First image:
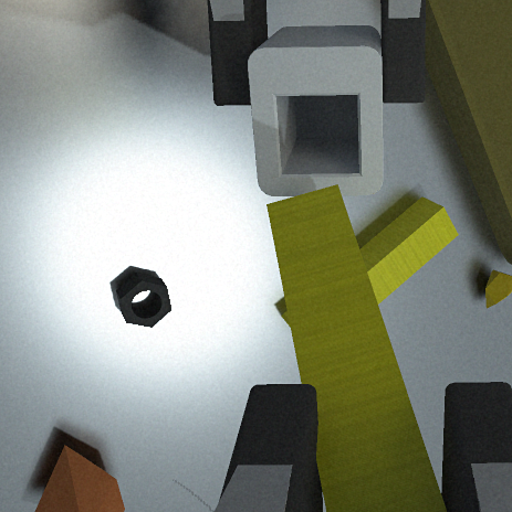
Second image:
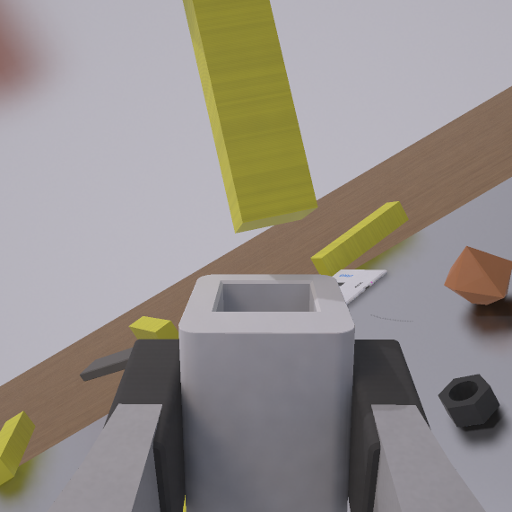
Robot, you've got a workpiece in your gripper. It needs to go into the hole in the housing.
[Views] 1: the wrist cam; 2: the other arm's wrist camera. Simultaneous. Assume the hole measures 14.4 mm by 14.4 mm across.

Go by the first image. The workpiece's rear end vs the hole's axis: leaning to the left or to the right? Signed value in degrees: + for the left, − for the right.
-17
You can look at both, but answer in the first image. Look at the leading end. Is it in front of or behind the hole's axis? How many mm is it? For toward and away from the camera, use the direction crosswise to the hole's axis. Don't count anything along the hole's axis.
13.0 mm behind
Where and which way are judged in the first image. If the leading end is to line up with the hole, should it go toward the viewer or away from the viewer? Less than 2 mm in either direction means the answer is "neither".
Toward
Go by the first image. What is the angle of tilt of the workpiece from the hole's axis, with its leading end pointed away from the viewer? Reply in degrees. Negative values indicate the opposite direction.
-13
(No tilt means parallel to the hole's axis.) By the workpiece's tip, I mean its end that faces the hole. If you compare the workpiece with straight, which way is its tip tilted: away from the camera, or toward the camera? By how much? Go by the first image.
Toward the camera, 13 degrees
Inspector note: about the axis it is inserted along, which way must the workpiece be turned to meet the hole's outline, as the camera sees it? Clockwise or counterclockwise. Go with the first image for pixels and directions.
clockwise
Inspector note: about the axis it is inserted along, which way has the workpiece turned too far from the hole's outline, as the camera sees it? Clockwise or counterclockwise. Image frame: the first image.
counterclockwise
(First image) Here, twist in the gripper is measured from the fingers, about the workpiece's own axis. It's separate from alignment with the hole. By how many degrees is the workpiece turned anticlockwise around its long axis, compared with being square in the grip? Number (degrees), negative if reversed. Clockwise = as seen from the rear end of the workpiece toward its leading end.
9
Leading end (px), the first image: (310, 222)
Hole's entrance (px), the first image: (318, 136)
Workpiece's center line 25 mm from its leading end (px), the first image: (337, 321)
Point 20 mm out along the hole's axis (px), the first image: (308, 167)
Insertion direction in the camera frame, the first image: [0.01, -0.42, 0.91]
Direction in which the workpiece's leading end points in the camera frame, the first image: [-0.22, -0.65, 0.72]
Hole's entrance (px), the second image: (266, 294)
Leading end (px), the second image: (274, 221)
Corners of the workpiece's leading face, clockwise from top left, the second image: (242, 222), (318, 207), (301, 219), (235, 233)
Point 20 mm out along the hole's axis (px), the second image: (266, 163)
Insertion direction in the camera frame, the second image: [0.00, 0.97, 0.25]
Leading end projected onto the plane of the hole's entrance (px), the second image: (274, 271)
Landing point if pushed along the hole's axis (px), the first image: (314, 205)
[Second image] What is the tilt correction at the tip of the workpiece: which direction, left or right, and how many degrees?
Left, 13°
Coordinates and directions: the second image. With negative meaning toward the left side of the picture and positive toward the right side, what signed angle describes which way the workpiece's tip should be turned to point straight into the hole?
-13°
